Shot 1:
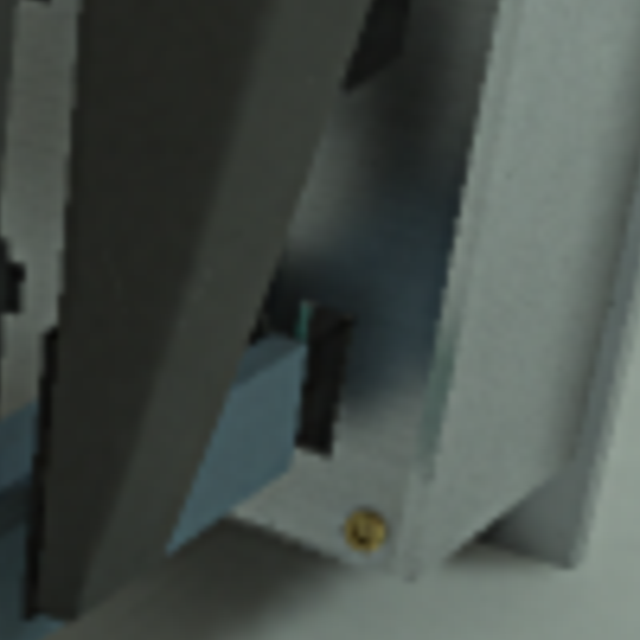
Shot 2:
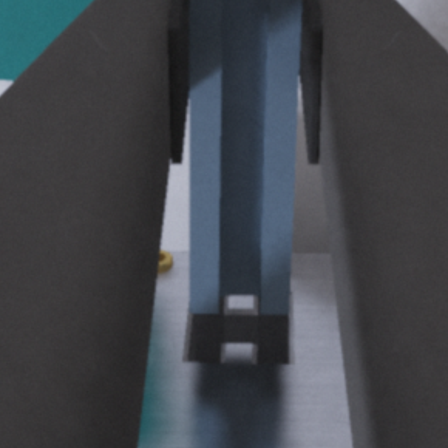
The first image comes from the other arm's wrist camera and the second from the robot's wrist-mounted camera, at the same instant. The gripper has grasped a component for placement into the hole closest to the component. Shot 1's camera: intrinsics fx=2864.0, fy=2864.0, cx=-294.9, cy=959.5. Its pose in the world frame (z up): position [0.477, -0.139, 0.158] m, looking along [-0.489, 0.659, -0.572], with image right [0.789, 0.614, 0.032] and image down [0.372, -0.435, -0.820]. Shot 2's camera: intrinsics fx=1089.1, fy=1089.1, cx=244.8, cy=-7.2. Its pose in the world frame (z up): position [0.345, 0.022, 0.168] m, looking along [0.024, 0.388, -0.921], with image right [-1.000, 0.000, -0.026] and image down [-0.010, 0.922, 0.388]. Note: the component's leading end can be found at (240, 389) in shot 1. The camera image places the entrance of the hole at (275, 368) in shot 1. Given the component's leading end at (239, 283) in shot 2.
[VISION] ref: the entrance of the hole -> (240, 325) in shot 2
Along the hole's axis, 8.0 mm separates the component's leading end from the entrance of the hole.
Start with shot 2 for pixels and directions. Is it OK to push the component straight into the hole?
Yes. It's lined up and straight, so push it straight in.
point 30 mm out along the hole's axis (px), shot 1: (133, 456)
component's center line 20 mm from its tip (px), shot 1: (140, 452)
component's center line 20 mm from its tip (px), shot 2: (241, 166)
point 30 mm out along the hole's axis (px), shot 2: (239, 156)
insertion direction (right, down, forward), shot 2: [0.00, 0.92, 0.39]
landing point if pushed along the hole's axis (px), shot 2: (239, 326)
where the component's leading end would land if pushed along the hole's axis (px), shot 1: (275, 367)
